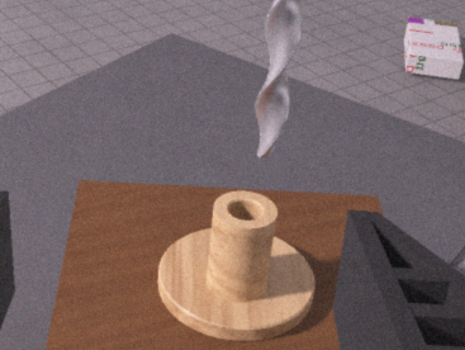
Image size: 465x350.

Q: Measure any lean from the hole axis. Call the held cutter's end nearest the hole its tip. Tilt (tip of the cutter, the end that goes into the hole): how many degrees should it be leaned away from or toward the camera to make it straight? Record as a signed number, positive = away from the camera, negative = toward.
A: -3°
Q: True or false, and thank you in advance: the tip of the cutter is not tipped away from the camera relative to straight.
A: False
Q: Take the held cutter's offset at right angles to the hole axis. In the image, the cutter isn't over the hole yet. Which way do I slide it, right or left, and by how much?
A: Left, 3 mm
